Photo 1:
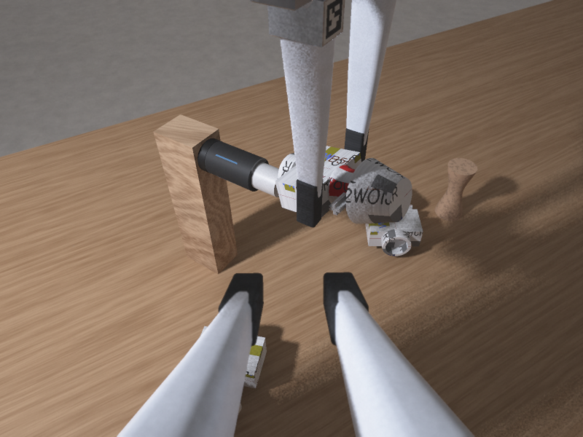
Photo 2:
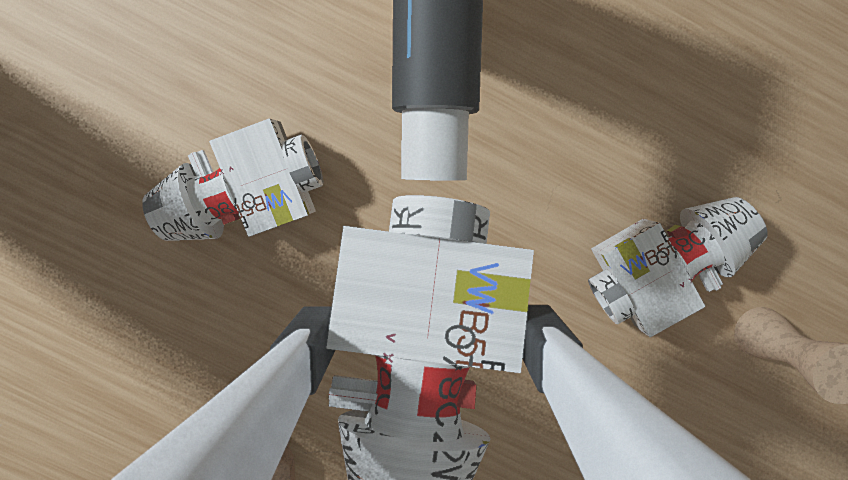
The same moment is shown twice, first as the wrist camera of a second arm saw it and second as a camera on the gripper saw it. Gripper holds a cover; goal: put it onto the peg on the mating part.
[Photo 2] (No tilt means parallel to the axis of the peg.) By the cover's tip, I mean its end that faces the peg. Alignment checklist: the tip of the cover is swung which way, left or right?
right
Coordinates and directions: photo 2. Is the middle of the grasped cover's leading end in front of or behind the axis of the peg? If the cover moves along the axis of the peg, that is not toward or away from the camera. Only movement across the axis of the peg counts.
In front
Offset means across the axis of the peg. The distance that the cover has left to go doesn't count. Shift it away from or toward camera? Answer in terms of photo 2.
Away
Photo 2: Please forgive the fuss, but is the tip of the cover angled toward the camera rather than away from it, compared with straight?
No
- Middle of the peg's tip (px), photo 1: (281, 184)
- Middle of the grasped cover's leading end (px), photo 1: (291, 172)
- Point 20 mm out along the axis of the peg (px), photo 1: (307, 195)
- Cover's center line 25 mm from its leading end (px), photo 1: (321, 180)
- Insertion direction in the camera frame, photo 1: [-0.83, -0.37, 0.41]
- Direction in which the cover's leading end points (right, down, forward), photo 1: [-0.74, -0.25, 0.62]
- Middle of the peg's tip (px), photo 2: (434, 179)
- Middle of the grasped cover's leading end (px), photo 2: (441, 205)
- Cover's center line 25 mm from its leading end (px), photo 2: (429, 300)
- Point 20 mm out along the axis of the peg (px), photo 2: (432, 249)
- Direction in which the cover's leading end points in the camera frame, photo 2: [0.12, -0.99, 0.09]
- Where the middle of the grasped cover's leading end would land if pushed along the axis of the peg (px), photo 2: (442, 180)
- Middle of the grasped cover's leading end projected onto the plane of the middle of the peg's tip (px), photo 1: (282, 169)
